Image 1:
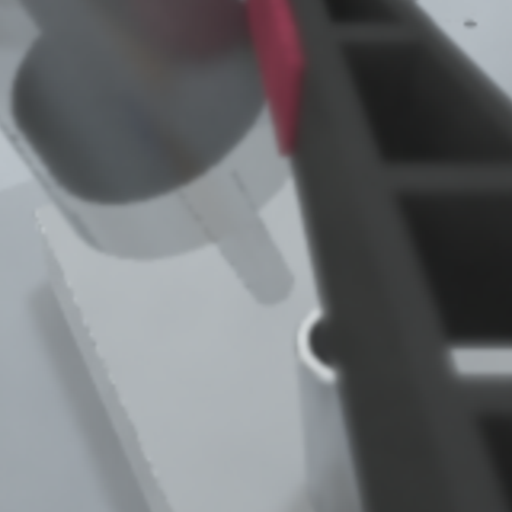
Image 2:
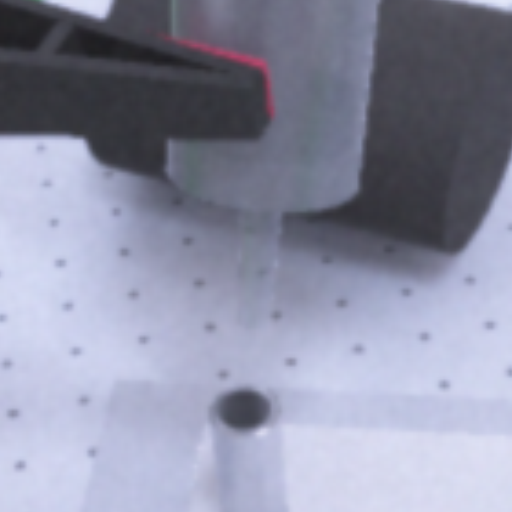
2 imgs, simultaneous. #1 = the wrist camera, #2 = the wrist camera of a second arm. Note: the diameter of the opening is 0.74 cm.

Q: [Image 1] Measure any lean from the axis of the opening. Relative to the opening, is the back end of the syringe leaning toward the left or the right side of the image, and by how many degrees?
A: Toward the left side, 19 degrees

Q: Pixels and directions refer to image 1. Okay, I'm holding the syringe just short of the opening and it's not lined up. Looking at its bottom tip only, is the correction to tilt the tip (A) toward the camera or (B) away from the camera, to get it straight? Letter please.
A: A

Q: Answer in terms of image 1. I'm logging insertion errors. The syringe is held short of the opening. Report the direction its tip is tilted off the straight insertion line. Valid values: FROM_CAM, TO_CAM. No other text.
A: FROM_CAM

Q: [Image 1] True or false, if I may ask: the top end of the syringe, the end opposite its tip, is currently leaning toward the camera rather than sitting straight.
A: True

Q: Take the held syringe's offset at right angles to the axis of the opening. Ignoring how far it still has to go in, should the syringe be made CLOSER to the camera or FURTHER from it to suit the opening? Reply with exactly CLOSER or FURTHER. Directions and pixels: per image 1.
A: FURTHER

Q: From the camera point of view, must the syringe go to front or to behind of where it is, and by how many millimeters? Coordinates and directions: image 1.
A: To behind, 1.9 mm

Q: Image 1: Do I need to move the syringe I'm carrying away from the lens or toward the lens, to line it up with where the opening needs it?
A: I need to move it away from the lens.

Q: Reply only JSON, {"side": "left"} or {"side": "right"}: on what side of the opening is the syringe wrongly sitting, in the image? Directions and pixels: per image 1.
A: {"side": "left"}

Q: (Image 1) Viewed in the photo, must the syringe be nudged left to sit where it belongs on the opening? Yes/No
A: No

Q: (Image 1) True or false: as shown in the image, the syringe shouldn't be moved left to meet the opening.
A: True
